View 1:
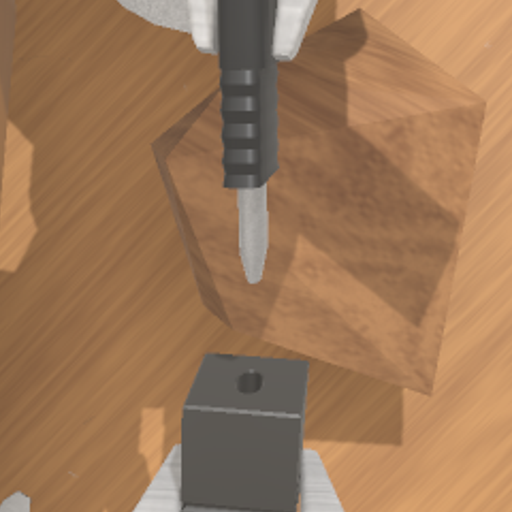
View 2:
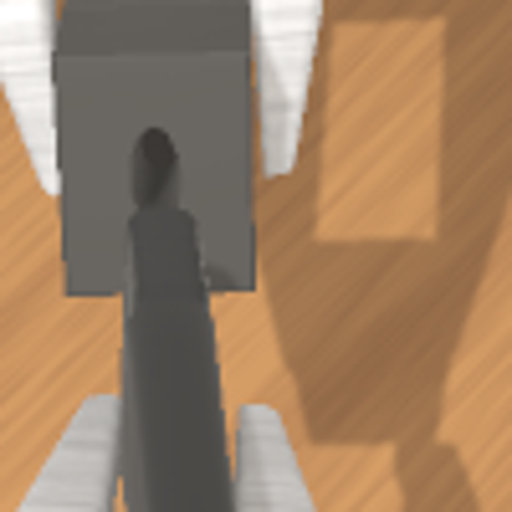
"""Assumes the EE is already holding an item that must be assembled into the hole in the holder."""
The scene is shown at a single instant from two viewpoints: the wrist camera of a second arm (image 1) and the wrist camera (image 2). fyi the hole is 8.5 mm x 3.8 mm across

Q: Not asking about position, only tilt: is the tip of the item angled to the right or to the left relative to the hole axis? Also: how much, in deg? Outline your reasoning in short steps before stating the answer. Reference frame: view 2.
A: Tip at (150, 246)
30 mm back along its center line: (169, 418)
If it were straight, that would be at (137, 418)
The difference has a component of 31.9 px to the right
At about 15.65 px/mm, that's 31.9 / 15.65 = 2.0 mm
Its rear end leans asin(2.0 / 30) = 4° that way, so its tip points to the left
Final answer: 4 degrees left

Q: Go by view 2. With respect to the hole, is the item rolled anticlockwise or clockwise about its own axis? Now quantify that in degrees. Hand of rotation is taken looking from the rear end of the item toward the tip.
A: 4 degrees clockwise
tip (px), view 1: (254, 279)
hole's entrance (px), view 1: (249, 381)
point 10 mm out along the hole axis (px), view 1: (252, 314)
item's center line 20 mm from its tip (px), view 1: (251, 126)
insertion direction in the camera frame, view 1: [-0.04, 0.90, 0.43]
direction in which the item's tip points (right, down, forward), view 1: [0.03, 0.91, 0.42]
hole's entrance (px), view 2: (155, 178)
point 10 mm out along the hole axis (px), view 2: (152, 222)
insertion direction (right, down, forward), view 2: [0.03, -0.43, 0.90]
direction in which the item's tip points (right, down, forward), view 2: [-0.04, -0.43, 0.90]
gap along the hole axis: 15.0 mm
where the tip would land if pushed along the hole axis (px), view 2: (156, 179)
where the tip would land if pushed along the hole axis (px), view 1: (249, 381)
